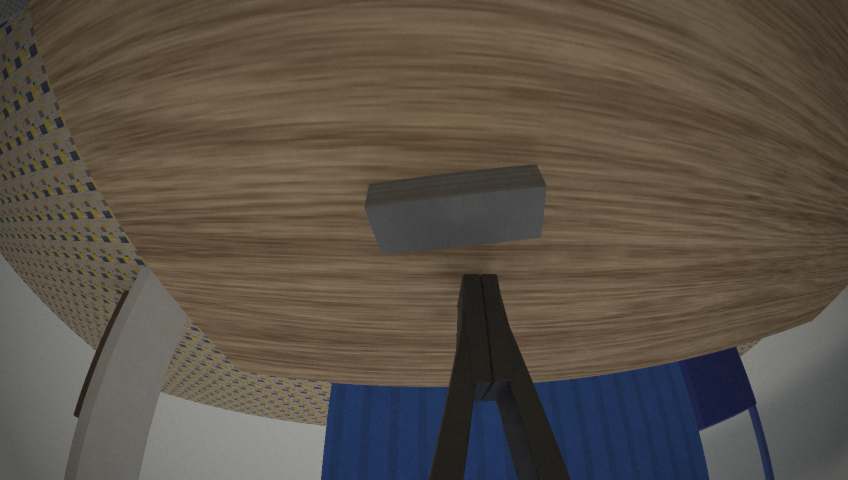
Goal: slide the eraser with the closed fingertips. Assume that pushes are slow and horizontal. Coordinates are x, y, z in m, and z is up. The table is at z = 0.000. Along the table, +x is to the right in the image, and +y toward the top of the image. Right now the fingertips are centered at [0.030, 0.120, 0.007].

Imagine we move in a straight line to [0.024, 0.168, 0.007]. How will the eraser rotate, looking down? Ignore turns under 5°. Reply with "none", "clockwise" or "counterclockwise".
counterclockwise
